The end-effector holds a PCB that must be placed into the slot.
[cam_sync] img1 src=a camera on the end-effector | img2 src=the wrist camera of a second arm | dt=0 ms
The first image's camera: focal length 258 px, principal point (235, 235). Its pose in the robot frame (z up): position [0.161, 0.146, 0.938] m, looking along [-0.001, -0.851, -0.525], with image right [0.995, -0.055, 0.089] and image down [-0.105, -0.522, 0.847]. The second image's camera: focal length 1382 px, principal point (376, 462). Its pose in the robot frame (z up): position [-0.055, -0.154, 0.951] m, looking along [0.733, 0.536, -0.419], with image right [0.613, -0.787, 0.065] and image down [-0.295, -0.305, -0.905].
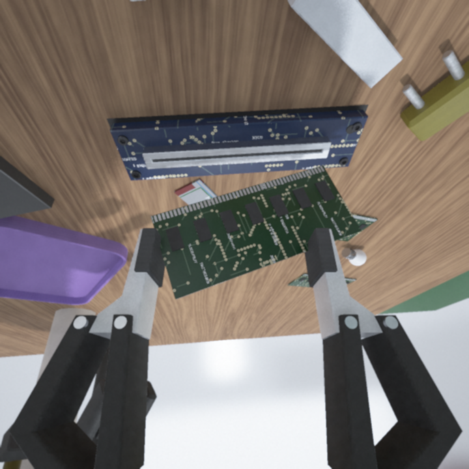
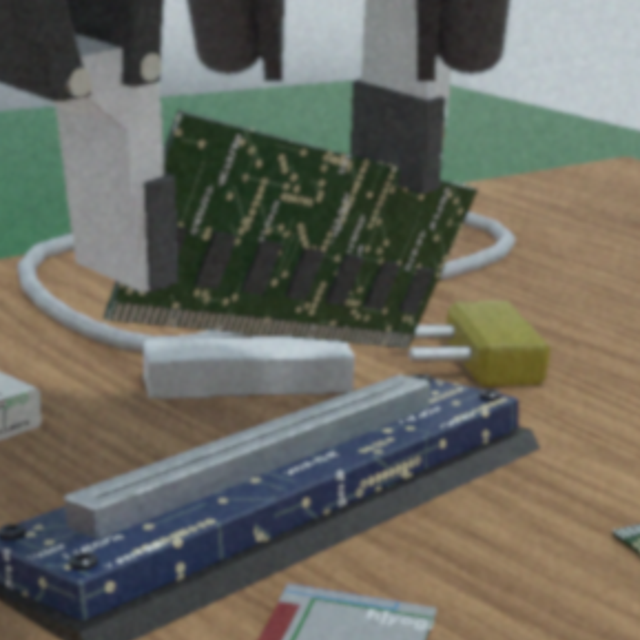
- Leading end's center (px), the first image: (242, 189)
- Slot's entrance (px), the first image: (238, 156)
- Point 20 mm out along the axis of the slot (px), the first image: (242, 178)
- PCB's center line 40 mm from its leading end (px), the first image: (272, 256)
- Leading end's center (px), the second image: (274, 335)
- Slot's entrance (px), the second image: (266, 432)
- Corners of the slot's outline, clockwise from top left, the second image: (101, 491), (395, 383), (401, 384), (107, 493)
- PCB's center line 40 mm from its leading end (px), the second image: (341, 169)
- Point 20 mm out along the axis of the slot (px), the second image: (262, 349)
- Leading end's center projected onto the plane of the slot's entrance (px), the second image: (279, 436)
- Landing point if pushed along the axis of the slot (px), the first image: (238, 162)
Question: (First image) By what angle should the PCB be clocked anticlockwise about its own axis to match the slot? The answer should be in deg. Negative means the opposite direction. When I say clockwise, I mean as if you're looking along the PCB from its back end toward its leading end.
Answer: 1
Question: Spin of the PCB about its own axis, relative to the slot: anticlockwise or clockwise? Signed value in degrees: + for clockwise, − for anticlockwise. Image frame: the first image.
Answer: 1
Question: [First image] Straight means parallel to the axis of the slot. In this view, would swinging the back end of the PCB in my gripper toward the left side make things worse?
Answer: No
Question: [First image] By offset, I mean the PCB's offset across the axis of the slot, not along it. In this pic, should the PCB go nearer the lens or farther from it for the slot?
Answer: Nearer
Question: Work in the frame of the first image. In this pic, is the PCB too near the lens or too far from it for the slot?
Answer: Too far
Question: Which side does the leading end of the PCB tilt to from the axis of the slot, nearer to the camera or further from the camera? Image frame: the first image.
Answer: Nearer
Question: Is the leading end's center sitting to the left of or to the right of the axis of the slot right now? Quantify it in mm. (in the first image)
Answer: Left, 0.7 mm
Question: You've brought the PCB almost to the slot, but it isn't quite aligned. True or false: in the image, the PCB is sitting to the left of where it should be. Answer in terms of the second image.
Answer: False
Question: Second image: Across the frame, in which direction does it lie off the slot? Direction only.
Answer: right
